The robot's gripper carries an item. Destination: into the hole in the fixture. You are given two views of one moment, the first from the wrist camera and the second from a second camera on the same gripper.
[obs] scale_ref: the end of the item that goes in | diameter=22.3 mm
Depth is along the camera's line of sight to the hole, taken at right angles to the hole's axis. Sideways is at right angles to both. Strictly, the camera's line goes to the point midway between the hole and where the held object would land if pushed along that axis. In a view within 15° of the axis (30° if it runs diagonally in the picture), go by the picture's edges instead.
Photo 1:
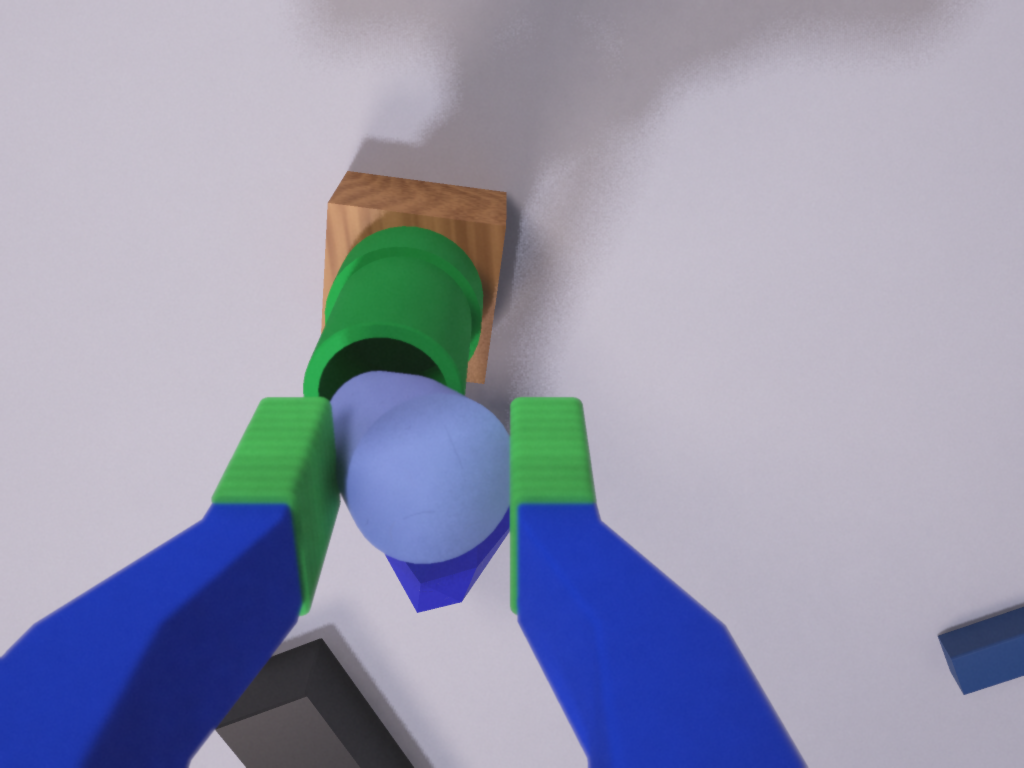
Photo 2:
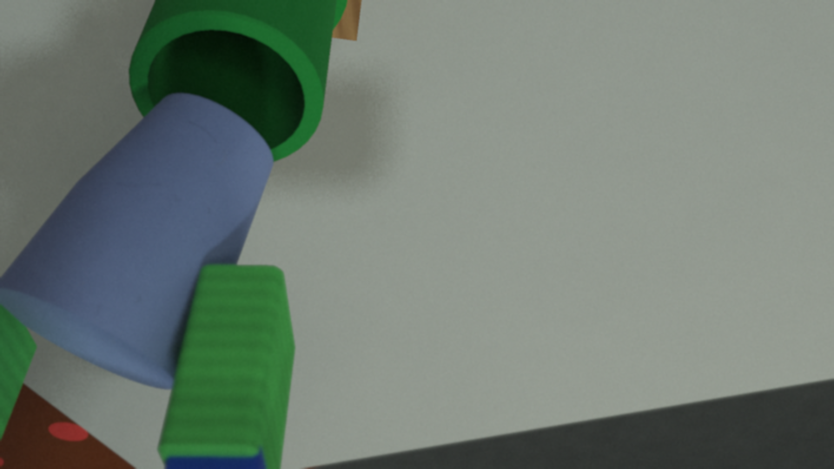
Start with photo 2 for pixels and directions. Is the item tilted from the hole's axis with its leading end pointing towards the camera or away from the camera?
towards
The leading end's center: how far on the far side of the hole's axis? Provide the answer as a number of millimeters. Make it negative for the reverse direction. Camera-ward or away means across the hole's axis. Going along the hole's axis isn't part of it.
0.0
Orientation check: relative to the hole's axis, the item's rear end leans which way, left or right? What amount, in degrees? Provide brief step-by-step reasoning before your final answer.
Leading end at [216, 137]
30 mm back along its center line: [96, 324]
If it were straight, that would be at [171, 311]
The difference has a component of 72.8 px left
At about 9.05 px/mm, that's 72.8 / 9.05 = 8.0 mm
Its rear end leans asin(8.0 / 30) = 15° that way, so its leading end points right
Answer: 15° left
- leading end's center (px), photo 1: [376, 422]
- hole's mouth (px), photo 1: [383, 397]
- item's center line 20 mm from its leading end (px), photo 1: [409, 454]
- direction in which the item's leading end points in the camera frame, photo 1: [-0.37, -0.20, 0.91]
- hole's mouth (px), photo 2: [227, 97]
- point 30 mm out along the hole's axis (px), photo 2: [186, 250]
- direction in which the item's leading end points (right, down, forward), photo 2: [0.37, -0.81, 0.46]
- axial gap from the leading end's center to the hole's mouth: 9.0 mm
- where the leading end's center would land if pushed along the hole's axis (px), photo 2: [227, 97]
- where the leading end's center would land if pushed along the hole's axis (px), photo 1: [383, 396]
